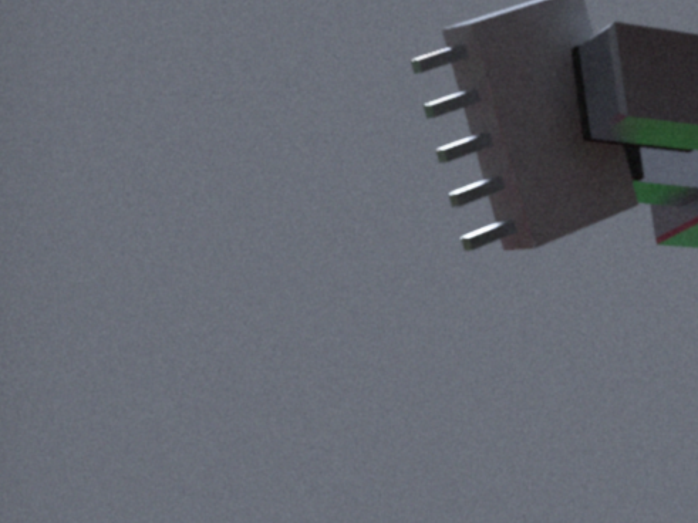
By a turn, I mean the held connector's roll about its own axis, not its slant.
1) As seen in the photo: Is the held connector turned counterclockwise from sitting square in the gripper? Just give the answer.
No
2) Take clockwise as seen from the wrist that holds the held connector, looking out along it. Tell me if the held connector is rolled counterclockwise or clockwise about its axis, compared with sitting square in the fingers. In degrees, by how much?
16° counterclockwise
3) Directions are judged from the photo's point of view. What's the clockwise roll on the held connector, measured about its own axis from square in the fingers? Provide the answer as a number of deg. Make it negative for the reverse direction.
16
